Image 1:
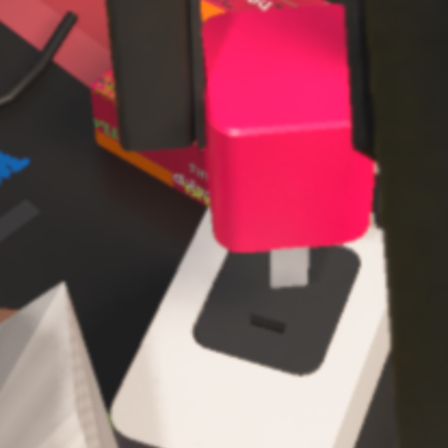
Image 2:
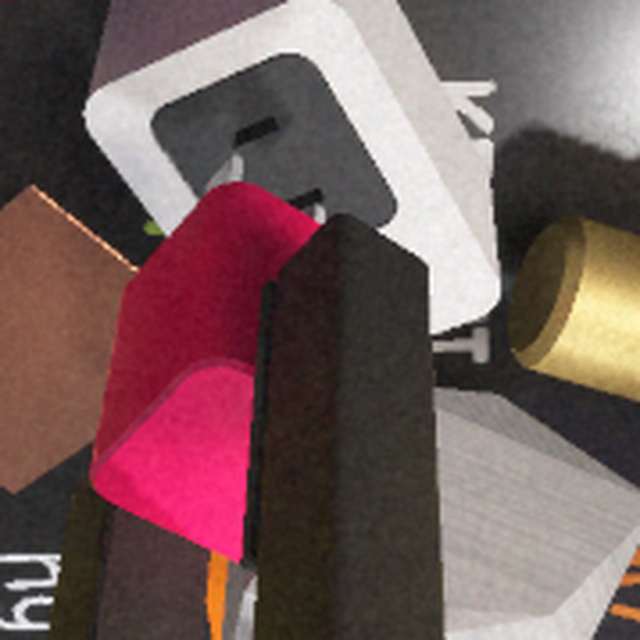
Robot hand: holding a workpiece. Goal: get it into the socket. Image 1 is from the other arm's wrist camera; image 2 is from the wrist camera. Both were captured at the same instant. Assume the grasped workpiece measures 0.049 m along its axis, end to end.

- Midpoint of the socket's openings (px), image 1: [278, 296]
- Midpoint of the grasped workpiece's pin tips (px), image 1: [284, 255]
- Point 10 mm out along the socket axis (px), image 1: [278, 263]
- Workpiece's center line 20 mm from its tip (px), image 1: [285, 183]
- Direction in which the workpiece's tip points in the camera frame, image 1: [0.00, 0.63, 0.78]
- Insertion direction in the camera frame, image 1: [-0.01, 0.63, 0.77]
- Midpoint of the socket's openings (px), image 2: [276, 168]
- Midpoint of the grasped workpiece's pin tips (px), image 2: [266, 196]
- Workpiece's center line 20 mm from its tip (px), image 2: [257, 298]
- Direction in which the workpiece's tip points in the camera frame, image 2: [0.00, -0.72, 0.70]
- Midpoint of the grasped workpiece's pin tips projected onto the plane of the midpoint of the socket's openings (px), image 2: [269, 153]
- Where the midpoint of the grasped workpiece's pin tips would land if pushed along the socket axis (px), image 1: [283, 286]
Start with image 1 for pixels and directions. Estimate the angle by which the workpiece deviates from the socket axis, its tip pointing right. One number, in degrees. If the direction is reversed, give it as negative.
0
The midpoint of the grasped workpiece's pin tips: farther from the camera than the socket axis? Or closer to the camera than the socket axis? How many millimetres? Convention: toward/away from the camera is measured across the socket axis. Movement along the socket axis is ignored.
2 mm farther
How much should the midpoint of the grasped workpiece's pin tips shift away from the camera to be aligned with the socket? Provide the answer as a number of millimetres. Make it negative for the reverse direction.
-2
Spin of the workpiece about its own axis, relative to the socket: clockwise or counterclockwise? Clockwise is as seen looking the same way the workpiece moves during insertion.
Counterclockwise
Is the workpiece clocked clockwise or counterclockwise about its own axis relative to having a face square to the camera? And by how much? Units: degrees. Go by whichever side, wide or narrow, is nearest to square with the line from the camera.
7° counterclockwise
